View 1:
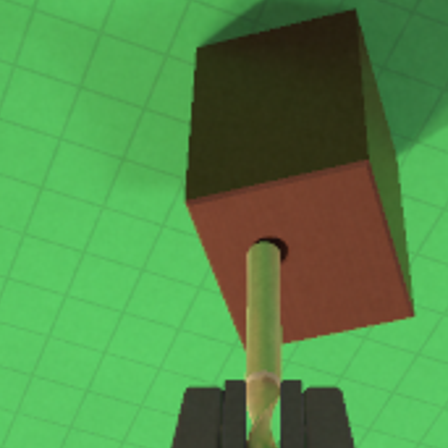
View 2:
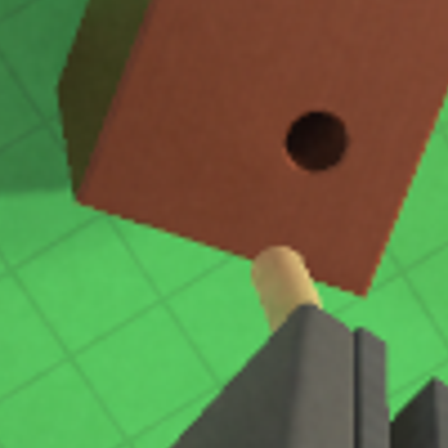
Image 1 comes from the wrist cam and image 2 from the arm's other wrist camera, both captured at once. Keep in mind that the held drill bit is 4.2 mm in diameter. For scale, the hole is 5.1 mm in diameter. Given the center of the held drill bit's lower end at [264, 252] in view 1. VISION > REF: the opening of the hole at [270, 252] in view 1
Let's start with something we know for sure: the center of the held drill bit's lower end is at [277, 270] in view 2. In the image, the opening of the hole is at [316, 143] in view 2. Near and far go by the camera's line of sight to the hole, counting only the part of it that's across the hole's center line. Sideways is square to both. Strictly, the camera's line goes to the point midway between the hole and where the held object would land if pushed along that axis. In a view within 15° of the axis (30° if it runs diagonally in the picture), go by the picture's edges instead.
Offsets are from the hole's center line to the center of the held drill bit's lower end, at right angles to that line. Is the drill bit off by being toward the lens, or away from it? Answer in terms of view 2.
Away from the lens, 4.8 mm.
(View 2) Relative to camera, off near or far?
Far
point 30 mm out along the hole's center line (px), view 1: [269, 405]
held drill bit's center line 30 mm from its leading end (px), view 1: [263, 419]
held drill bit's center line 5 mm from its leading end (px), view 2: [285, 290]
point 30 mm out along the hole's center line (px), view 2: [375, 251]
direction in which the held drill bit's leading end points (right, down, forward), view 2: [-0.16, -0.25, 0.96]
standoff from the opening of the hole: 10.7 mm
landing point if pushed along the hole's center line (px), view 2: [261, 230]
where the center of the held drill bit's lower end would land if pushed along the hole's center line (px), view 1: [264, 202]
